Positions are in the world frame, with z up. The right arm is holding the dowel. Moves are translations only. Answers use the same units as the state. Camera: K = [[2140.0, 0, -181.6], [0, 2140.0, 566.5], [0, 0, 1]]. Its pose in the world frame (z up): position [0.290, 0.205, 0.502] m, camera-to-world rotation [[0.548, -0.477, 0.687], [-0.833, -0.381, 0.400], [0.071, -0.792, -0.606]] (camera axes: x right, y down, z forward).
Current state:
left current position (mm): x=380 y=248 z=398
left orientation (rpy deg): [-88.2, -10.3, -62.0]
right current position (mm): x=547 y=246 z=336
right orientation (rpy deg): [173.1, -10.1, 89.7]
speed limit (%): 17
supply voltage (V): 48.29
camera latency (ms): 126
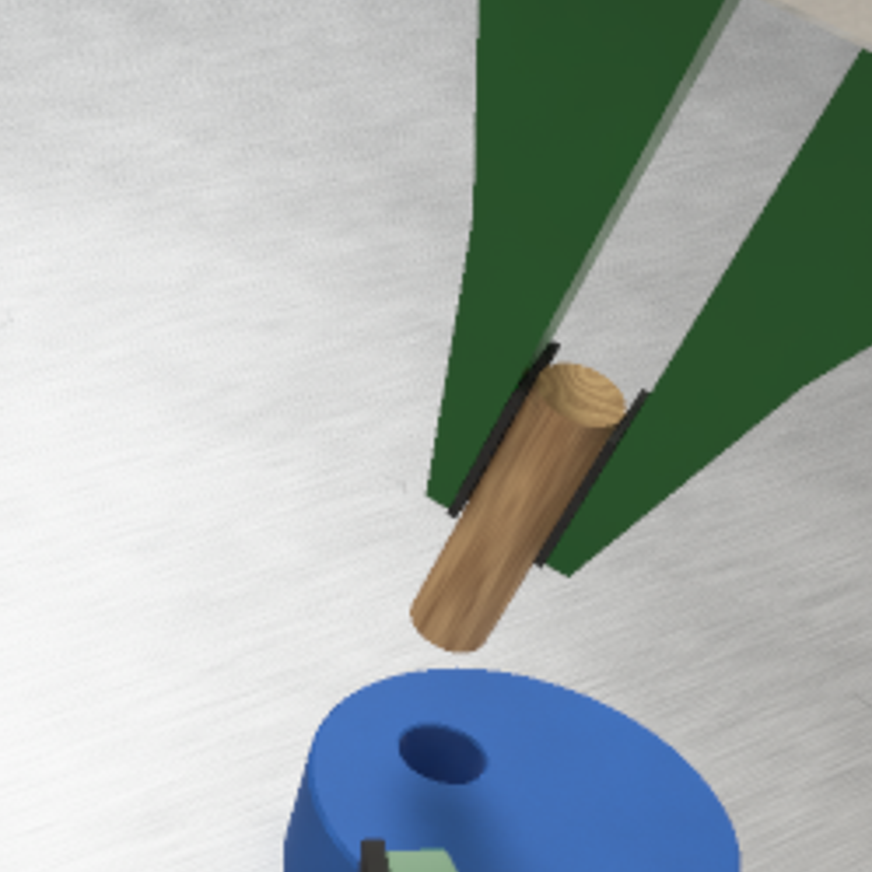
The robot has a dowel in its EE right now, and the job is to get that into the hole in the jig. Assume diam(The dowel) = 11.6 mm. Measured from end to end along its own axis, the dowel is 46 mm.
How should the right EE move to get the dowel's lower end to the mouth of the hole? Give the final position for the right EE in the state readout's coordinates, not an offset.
x=542 y=240 z=317

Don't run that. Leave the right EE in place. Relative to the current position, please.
x=0 y=0 z=0

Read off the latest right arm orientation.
[173.1, -10.1, 89.7]
